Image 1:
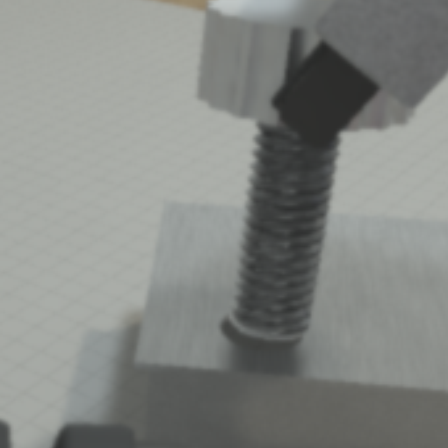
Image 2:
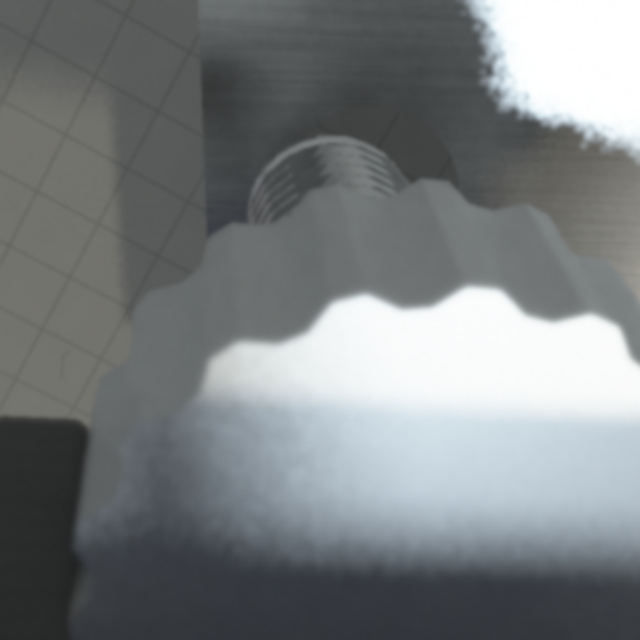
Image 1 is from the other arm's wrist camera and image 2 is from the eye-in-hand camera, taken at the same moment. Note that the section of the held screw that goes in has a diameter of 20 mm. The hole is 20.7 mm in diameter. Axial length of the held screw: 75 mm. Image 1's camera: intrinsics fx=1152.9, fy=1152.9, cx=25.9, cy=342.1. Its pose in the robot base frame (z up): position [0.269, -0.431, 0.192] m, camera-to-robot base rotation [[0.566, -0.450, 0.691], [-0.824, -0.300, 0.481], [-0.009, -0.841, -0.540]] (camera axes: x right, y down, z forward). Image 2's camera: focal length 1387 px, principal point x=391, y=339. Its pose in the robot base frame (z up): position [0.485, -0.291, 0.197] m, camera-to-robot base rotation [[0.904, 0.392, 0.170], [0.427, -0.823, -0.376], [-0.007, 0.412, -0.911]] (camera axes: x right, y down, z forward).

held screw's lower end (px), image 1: x=268, y=324
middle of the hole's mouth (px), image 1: x=261, y=329
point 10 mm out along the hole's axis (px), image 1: x=265, y=294
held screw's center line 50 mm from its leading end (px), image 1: x=299, y=123
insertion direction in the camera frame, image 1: [0.01, 0.84, 0.54]
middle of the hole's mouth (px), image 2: x=372, y=191
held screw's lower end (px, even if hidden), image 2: x=330, y=212
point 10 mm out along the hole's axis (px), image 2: x=370, y=219
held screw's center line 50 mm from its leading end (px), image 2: x=379, y=425
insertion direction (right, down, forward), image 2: [0.01, -0.41, 0.91]
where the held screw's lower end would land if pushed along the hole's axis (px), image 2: x=331, y=200
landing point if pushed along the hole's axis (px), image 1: x=266, y=339
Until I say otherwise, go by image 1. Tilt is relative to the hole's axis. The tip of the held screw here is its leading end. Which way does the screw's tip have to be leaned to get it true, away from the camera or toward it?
Away
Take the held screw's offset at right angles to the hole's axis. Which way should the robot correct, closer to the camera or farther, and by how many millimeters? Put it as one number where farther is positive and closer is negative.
+4.8 mm
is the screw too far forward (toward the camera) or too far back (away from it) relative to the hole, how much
too far forward, 4.8 mm
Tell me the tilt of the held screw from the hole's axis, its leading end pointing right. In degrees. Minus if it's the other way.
-1.7
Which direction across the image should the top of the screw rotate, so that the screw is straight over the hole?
Left
